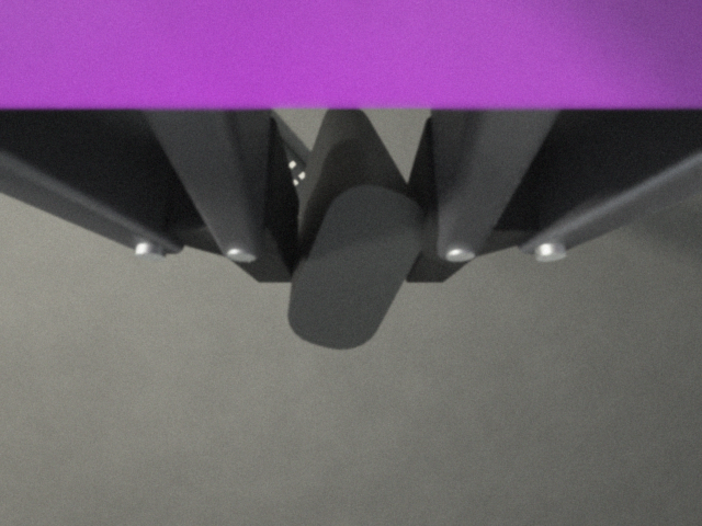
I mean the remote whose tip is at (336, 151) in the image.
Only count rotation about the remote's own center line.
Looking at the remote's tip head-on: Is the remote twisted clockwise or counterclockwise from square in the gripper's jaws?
counterclockwise
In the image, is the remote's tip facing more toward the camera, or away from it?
away
